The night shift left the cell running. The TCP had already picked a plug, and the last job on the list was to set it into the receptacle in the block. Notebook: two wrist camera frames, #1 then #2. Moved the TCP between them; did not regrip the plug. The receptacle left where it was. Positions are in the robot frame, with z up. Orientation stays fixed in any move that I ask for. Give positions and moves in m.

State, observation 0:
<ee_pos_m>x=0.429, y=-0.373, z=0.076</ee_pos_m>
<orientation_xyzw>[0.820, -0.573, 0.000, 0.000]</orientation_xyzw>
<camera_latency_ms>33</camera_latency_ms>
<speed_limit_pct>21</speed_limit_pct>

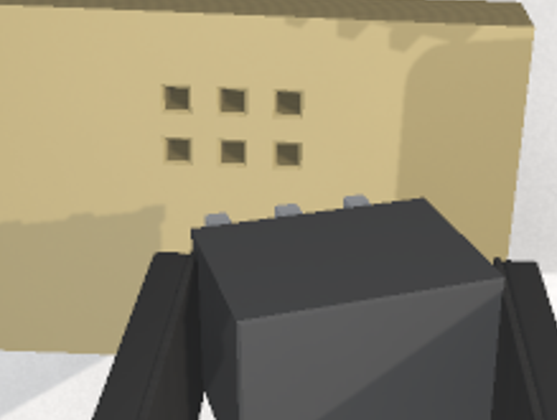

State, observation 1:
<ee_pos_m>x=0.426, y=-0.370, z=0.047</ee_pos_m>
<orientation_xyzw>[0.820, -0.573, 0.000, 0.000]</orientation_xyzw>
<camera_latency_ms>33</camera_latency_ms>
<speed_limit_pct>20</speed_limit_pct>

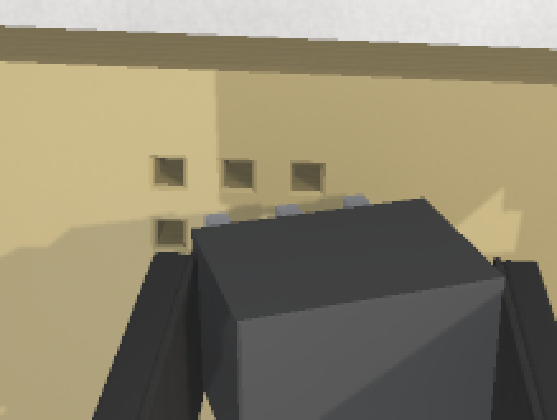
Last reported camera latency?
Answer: 33 ms

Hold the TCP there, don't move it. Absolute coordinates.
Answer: x=0.426, y=-0.370, z=0.047
